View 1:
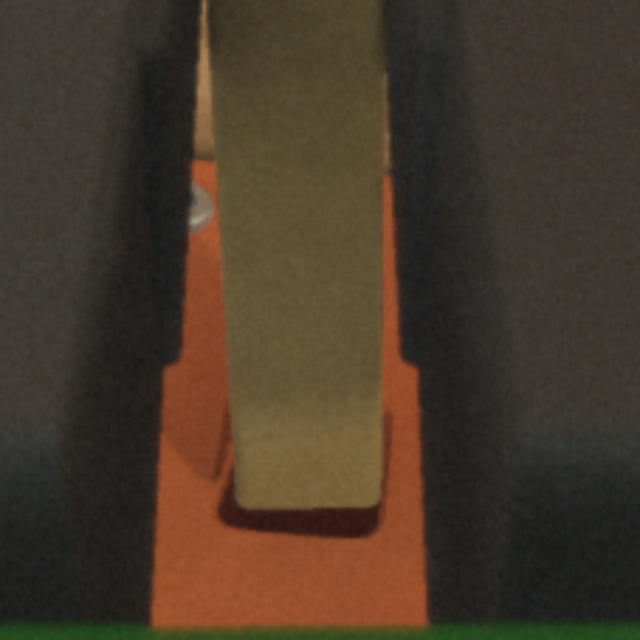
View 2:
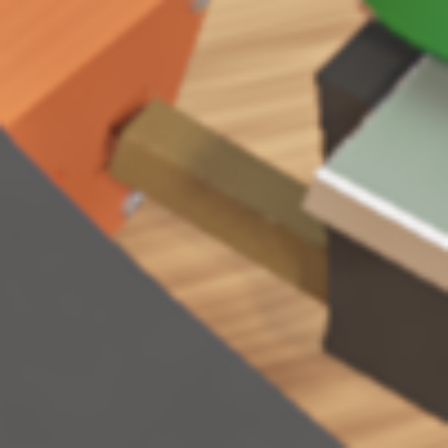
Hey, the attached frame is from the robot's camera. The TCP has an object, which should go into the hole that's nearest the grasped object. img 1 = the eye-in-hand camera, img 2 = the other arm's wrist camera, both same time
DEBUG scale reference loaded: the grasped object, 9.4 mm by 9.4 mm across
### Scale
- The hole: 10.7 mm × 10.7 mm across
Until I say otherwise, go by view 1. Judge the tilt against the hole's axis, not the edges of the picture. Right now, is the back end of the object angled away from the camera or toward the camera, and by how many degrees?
Away from the camera, 4 degrees
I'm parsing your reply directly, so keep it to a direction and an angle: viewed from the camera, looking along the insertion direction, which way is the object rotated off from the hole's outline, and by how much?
counterclockwise 6°
